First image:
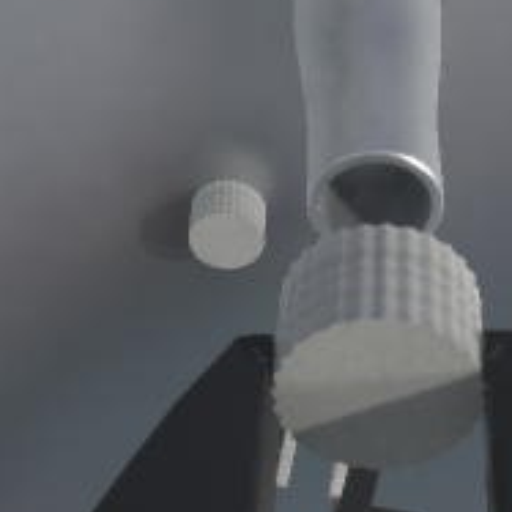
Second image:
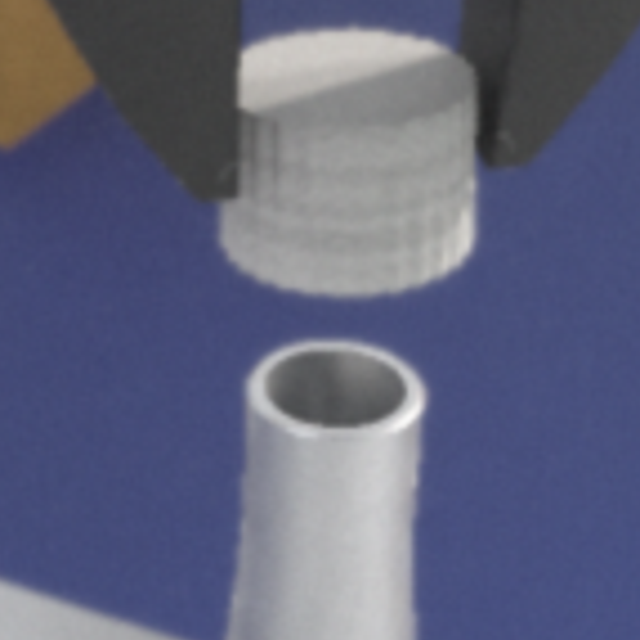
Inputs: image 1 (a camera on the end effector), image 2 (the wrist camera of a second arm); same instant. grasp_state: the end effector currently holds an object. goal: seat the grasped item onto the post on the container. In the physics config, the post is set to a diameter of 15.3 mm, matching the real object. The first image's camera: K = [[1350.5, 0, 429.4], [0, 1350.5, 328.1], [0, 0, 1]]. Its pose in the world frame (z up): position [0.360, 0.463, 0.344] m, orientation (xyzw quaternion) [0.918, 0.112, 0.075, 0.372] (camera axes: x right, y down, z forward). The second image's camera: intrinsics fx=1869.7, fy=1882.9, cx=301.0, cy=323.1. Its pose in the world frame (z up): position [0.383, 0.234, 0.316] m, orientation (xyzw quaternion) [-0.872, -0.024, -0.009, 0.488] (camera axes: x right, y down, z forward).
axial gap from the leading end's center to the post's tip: 15 mm
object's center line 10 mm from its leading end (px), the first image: (379,368)

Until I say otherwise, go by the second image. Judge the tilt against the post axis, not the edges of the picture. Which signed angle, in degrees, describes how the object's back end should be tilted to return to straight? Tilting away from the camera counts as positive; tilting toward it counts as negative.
-2°

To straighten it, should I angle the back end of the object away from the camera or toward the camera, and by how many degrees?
Toward the camera, 2 degrees
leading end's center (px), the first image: (380,302)
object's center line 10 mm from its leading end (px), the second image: (346,124)
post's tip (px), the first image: (375,207)
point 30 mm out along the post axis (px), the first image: (384,406)

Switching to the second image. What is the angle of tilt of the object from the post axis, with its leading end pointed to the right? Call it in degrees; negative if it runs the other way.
+3

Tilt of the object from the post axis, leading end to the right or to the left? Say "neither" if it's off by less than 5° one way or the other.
neither
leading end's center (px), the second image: (346,236)
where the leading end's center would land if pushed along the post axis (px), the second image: (337,389)
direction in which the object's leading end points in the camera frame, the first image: [-0.02, -0.67, 0.75]

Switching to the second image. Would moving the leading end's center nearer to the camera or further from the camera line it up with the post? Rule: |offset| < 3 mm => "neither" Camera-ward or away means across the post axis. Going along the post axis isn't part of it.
neither
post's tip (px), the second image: (335,387)
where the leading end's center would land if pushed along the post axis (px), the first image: (376,209)
